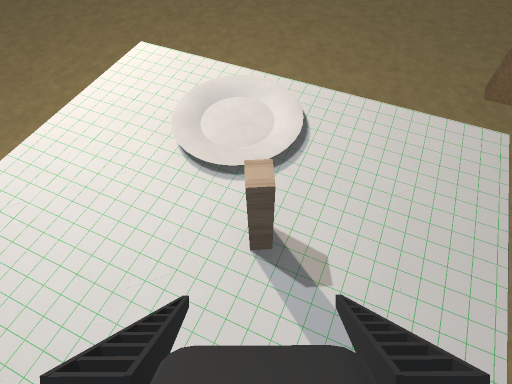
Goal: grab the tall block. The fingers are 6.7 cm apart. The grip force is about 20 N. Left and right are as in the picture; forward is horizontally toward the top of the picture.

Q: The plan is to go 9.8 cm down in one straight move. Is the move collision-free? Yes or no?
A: Yes
